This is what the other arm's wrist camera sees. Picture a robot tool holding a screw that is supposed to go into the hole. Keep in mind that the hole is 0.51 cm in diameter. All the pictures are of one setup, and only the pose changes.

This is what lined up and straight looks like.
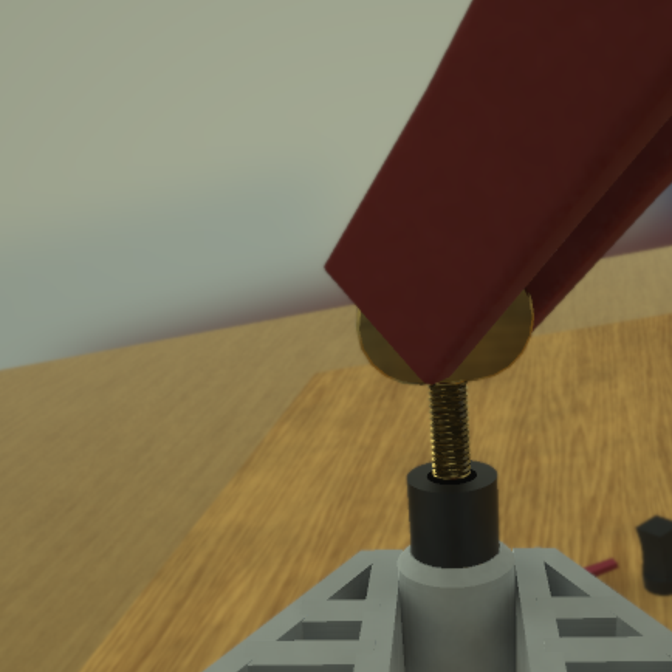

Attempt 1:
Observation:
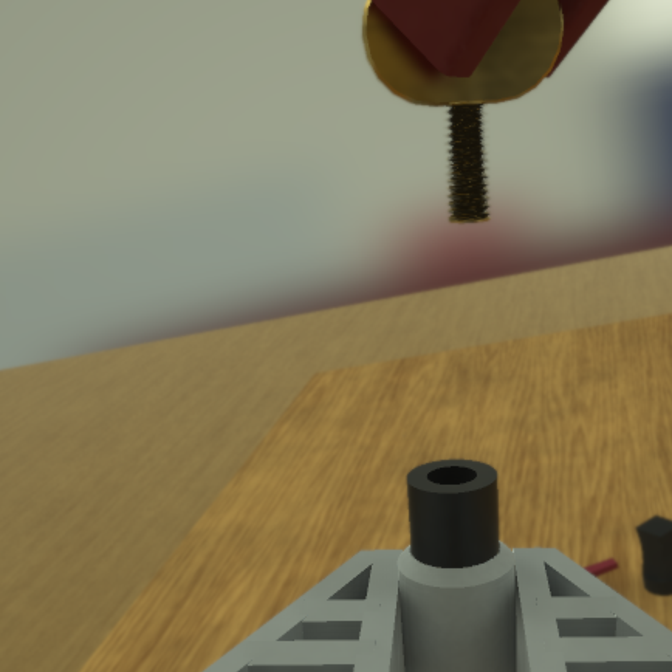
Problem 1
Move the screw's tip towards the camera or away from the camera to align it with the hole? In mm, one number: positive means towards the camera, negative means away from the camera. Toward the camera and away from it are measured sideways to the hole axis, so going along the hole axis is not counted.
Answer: -1.9
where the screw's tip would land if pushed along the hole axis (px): (478, 481)

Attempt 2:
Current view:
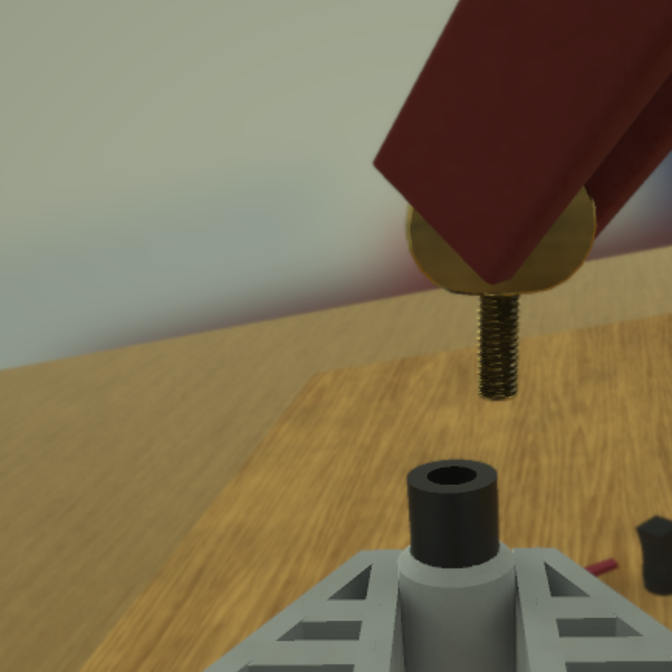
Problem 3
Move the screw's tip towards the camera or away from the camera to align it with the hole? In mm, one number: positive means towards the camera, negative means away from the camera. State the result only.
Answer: -2.6
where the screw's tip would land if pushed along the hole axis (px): (499, 483)
